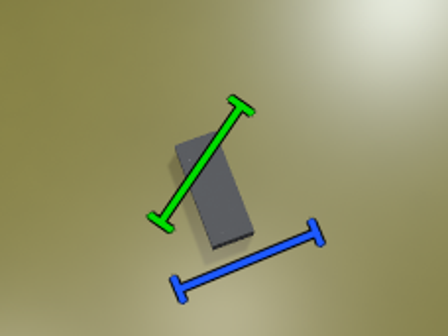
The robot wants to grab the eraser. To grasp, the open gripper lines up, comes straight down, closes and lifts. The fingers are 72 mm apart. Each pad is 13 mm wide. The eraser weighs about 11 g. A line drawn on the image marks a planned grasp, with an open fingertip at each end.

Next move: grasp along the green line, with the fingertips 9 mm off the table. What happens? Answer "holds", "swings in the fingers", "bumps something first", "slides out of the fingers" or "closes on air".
holds
